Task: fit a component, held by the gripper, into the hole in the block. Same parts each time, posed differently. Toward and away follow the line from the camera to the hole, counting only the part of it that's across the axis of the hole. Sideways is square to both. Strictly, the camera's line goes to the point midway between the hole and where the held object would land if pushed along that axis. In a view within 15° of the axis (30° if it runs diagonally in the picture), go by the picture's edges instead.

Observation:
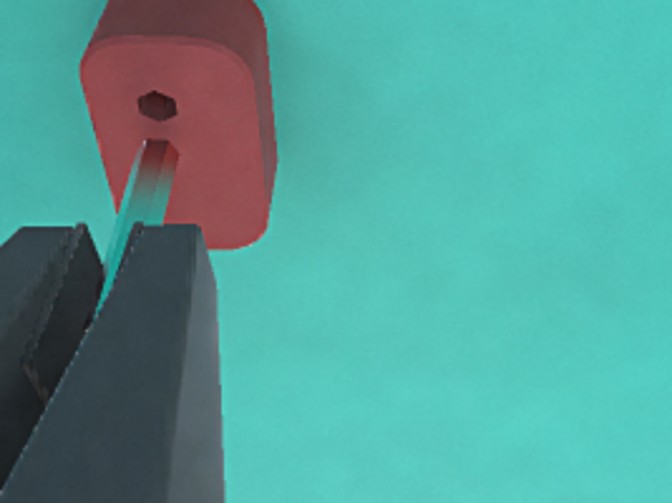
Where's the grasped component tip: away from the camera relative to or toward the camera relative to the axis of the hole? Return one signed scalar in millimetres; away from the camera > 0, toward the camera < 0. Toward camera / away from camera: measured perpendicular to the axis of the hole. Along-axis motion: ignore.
6.1

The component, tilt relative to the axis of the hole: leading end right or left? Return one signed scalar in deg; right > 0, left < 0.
-1.3

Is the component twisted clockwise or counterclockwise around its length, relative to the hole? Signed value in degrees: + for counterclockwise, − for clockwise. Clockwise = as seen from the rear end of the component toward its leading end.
23.5

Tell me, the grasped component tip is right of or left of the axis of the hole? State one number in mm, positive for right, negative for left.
2.2
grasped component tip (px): [159, 150]
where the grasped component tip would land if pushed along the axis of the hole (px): [163, 137]

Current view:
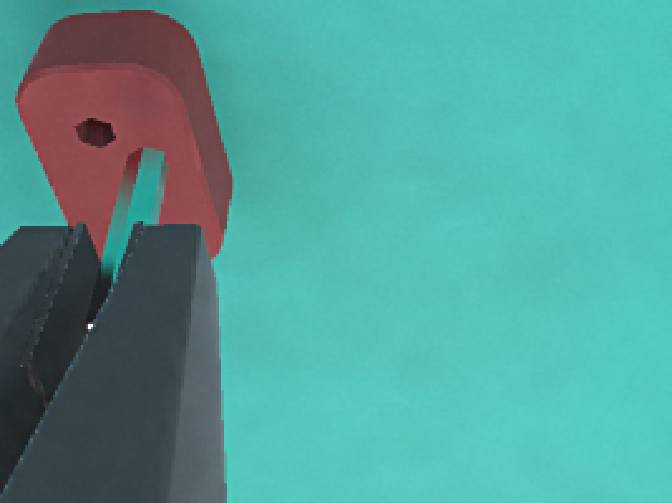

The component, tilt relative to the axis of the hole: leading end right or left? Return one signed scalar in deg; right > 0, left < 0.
-2.1

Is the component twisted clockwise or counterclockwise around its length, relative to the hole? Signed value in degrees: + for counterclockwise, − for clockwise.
-1.9

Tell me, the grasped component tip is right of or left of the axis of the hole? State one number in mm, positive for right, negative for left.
8.8

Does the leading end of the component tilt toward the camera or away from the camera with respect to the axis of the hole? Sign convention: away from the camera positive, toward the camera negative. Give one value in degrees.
3.4
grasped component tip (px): [148, 160]
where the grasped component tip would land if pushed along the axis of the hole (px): [156, 135]

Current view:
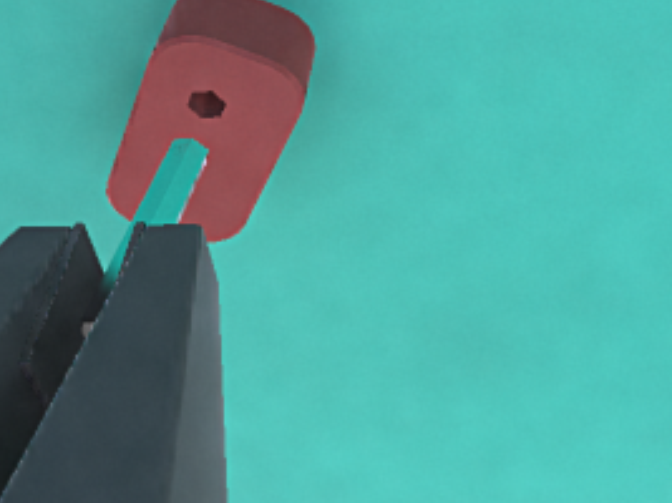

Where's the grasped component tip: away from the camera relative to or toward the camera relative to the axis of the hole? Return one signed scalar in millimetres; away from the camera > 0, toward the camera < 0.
-0.1

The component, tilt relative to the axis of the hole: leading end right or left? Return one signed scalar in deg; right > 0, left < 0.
5.3

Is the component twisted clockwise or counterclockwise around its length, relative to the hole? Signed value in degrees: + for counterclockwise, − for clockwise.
6.7

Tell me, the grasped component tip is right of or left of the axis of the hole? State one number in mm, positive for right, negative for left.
0.0

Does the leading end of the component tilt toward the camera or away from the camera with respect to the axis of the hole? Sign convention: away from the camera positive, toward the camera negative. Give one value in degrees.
-4.4
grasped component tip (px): [190, 149]
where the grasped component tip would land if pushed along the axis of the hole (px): [206, 104]

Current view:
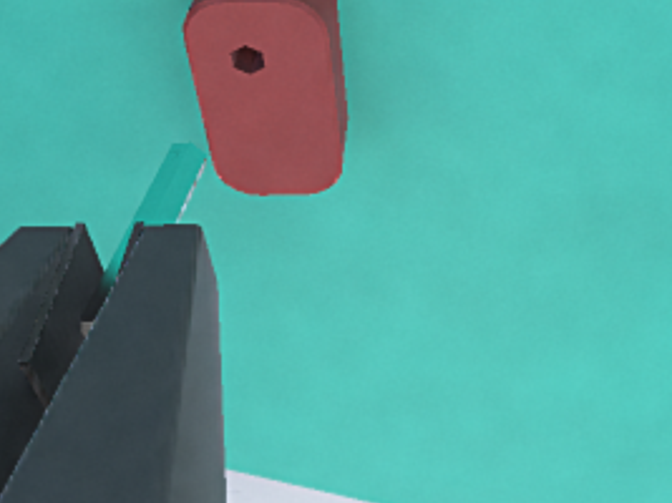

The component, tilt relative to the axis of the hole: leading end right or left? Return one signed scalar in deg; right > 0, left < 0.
6.3

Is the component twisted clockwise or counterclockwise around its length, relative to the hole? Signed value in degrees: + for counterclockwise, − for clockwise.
-19.3

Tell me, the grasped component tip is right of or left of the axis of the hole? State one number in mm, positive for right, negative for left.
-4.6

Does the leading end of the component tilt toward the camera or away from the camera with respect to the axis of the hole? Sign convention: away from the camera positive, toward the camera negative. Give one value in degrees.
-2.8
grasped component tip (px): [189, 154]
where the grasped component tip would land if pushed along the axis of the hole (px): [220, 57]
